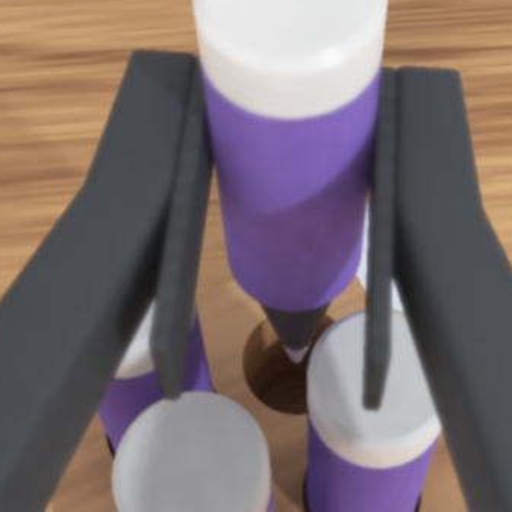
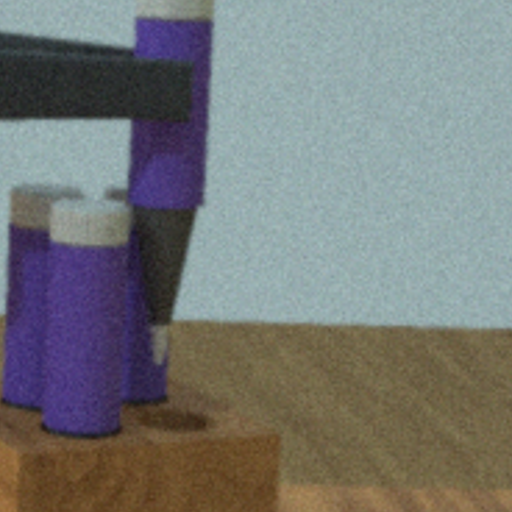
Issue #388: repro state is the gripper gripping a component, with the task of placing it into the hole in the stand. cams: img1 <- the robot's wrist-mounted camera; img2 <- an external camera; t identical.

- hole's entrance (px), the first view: (297, 359)
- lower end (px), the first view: (296, 357)
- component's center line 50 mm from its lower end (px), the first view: (294, 211)
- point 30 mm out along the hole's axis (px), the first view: (296, 288)
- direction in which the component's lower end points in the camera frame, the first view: [-0.05, 0.61, 0.79]
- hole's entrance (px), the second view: (175, 421)
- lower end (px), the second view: (157, 363)
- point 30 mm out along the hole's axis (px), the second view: (182, 301)
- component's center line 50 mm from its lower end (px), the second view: (167, 161)
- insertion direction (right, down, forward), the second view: [-0.04, 0.99, 0.15]
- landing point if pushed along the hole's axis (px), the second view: (154, 419)
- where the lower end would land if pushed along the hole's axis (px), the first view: (297, 387)
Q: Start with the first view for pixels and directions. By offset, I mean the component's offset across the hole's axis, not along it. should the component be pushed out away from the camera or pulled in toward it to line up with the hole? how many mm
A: pushed out away from the camera, 5.2 mm
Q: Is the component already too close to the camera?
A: Yes
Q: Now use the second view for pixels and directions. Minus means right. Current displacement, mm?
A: 5.2 mm
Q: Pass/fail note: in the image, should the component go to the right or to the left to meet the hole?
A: To the right
